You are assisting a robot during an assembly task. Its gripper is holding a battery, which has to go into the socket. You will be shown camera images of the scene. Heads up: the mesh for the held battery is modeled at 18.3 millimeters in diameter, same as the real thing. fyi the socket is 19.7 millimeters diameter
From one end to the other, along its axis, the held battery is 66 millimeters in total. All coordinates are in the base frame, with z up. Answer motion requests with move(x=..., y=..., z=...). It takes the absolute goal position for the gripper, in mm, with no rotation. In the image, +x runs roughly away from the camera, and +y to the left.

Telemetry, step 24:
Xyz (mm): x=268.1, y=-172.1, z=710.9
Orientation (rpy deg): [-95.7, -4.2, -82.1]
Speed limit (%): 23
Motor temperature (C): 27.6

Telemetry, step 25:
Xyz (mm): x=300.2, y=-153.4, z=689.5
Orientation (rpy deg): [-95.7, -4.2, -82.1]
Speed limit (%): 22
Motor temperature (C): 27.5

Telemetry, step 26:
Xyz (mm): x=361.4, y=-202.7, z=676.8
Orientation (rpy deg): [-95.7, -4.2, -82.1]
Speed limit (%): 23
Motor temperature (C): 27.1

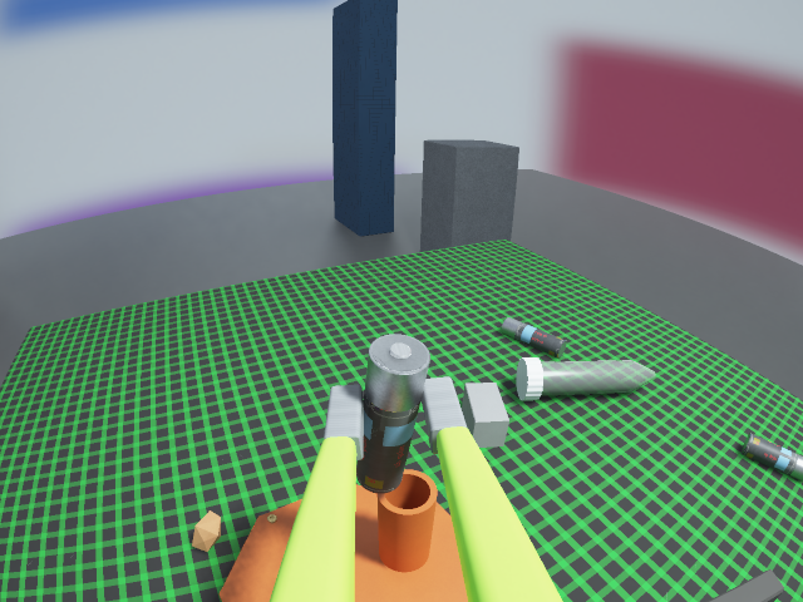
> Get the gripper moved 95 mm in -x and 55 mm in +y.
move(x=266.4, y=-147.7, z=676.8)
